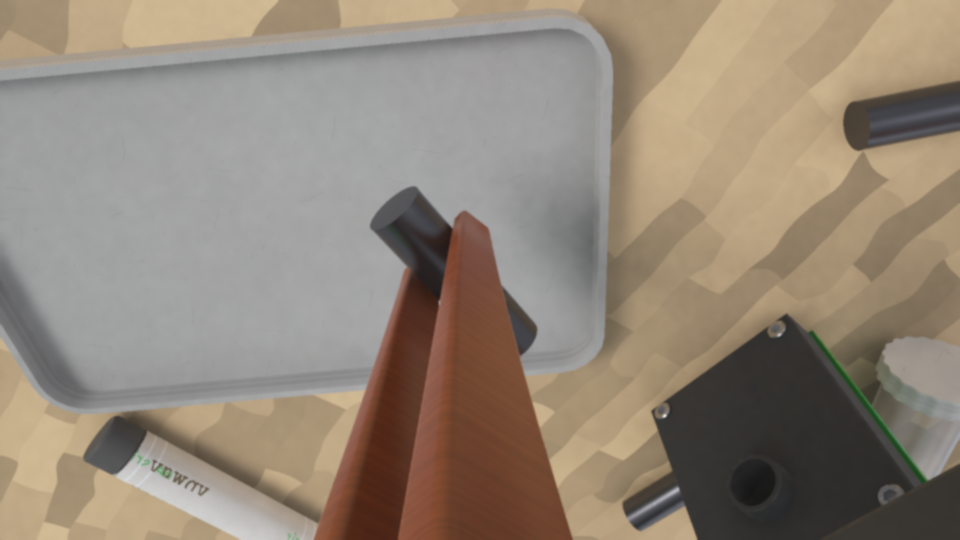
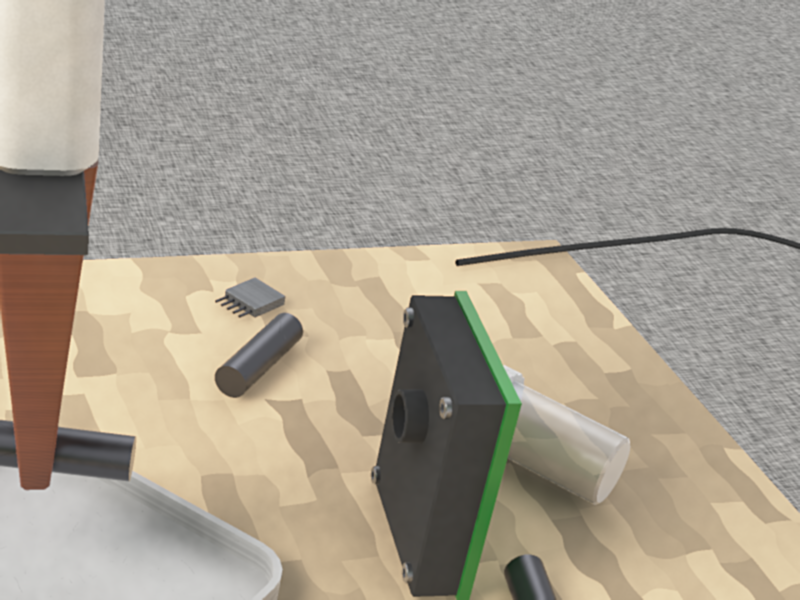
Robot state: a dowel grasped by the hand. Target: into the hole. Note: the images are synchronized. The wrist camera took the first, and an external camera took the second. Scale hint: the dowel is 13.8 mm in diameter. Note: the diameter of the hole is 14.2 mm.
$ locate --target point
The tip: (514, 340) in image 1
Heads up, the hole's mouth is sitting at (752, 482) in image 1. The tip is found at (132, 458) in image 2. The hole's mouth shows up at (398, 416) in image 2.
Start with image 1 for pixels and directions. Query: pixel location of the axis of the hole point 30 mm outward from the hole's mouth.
(688, 436)

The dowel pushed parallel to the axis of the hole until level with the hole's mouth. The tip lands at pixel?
(713, 477)

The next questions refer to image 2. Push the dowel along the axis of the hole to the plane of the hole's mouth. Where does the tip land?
(401, 456)

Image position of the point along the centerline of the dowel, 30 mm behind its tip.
(31, 446)

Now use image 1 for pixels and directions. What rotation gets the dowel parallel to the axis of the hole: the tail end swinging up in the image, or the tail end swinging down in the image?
Down

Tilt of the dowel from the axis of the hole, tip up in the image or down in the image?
Down

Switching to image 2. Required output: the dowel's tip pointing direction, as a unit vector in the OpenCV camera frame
[0.99, 0.13, 0.10]

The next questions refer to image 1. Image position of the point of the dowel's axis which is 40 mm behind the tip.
(415, 231)

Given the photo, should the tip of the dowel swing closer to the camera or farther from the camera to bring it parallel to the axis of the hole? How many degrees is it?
Closer, 5 degrees

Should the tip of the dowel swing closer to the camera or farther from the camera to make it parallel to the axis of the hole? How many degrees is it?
Closer, 5 degrees

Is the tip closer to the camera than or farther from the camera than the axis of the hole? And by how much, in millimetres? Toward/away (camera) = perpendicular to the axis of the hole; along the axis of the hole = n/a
Farther, 12 mm

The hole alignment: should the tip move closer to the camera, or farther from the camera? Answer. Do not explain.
Closer

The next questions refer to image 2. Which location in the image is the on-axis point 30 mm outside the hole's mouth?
(307, 416)

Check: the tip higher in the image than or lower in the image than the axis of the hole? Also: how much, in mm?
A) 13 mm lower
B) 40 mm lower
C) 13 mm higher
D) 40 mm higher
A

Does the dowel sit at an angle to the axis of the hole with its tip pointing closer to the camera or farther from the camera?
Closer

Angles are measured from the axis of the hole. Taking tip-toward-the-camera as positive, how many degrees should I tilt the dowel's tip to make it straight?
-10 degrees

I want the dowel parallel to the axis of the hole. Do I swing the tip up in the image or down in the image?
Up

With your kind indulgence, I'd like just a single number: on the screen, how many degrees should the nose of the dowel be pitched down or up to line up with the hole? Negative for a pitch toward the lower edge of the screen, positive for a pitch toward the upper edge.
+7°
